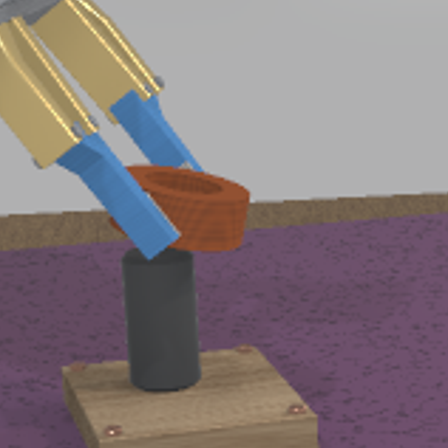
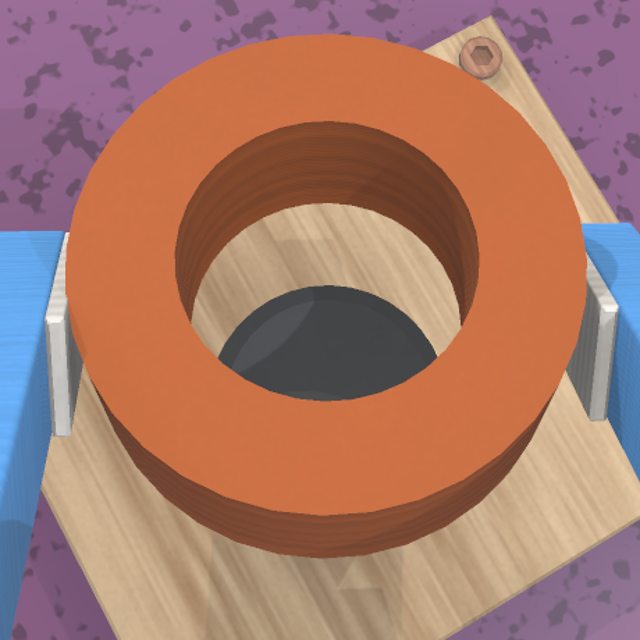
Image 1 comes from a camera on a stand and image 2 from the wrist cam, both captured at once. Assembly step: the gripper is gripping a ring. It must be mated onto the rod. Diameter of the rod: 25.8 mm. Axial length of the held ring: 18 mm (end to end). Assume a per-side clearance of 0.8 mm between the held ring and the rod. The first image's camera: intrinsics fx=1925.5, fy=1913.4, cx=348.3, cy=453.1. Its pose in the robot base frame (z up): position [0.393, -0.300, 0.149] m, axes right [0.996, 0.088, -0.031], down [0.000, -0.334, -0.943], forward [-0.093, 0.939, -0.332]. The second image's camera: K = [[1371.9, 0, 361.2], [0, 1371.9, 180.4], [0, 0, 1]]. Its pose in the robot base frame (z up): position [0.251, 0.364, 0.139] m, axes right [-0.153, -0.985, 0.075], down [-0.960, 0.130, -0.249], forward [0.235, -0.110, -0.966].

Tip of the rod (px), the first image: (157, 251)
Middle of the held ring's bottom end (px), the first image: (176, 232)
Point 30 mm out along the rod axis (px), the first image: (151, 167)
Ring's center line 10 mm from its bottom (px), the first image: (180, 204)
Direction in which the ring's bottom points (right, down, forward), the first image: [-0.18, 0.92, 0.33]
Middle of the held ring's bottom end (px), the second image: (326, 324)
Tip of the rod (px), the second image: (329, 402)
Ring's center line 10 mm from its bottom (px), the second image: (327, 287)
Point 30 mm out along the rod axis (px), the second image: (348, 369)
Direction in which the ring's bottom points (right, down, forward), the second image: [-0.03, 0.45, 0.89]
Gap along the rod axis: 7.0 mm
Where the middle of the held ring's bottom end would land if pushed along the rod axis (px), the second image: (323, 334)
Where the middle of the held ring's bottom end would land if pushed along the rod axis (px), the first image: (177, 251)
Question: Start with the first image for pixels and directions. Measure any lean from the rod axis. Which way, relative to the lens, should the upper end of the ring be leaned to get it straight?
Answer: Away from the lens
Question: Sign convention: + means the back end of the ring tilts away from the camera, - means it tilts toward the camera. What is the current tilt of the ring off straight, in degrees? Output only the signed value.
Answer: -2
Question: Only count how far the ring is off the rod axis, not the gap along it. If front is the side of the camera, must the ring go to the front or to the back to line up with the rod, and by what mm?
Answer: To the back, 1.7 mm.
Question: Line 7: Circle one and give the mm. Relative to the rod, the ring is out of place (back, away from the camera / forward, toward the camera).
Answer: Forward, toward the camera, 1.7 mm
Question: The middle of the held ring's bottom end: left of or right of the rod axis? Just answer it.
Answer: Right
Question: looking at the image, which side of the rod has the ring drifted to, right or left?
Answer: right
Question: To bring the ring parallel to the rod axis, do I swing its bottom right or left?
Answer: Right
